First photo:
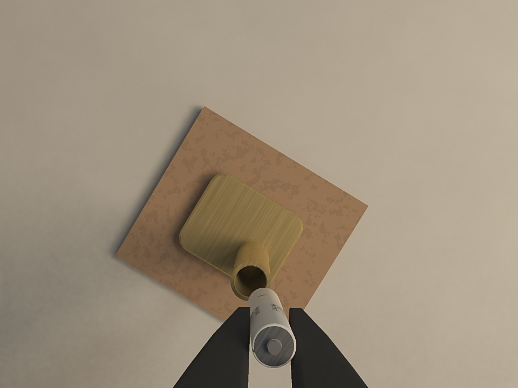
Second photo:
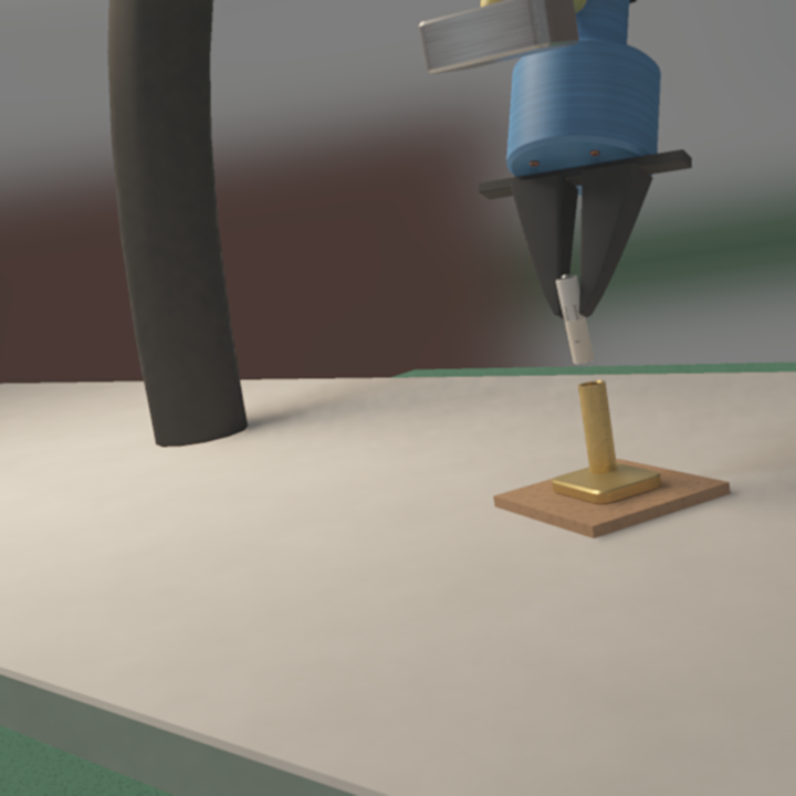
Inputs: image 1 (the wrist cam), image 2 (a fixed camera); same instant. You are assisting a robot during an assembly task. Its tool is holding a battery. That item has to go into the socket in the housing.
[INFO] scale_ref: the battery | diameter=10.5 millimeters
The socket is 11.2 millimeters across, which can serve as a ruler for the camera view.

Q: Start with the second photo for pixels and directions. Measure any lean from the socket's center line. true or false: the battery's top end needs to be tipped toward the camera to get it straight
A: false
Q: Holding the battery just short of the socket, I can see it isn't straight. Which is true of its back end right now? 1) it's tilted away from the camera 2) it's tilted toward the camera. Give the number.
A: 2
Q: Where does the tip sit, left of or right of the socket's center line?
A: Left
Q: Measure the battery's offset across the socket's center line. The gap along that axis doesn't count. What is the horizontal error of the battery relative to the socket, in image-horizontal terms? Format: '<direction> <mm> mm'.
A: left 2.2 mm
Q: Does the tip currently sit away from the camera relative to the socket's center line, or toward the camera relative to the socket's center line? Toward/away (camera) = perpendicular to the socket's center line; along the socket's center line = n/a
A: Away
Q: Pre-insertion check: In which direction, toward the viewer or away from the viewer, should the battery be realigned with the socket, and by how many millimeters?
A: Toward the viewer, 6.1 mm
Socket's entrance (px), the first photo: (250, 281)
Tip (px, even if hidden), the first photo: (263, 303)
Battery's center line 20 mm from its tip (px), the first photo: (267, 319)
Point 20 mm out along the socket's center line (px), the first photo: (249, 297)
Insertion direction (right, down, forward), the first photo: [0.00, -0.05, 1.00]
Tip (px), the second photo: (584, 361)
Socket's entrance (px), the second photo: (591, 383)
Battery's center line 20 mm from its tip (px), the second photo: (576, 323)
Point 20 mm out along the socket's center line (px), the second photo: (586, 345)
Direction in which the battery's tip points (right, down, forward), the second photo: [0.23, 0.95, 0.20]
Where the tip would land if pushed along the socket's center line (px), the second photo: (587, 382)
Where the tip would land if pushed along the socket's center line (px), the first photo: (263, 294)
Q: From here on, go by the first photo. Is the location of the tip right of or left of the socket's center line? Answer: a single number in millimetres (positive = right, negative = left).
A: 4.6
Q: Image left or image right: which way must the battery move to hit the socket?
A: Image left
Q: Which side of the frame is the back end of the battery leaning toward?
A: Right
